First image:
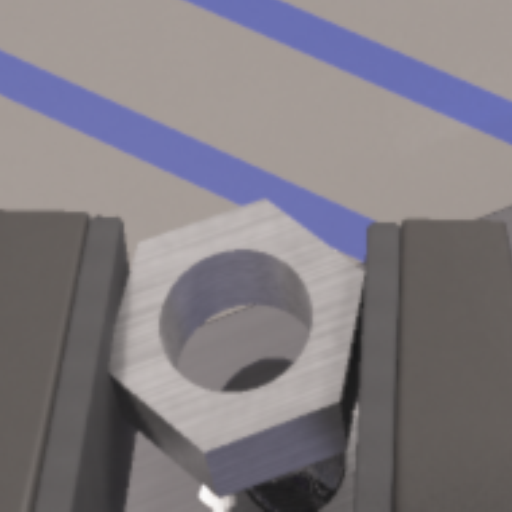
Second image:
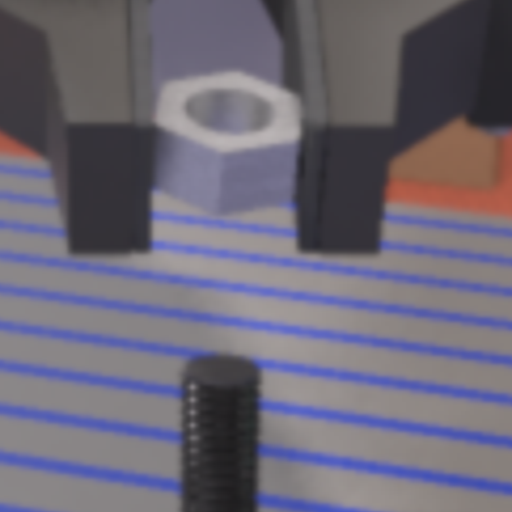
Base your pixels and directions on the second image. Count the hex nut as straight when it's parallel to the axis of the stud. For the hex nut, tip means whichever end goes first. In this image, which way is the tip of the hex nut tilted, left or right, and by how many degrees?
Left, 3 degrees
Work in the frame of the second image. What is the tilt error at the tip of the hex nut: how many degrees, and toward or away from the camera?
15° away from the camera
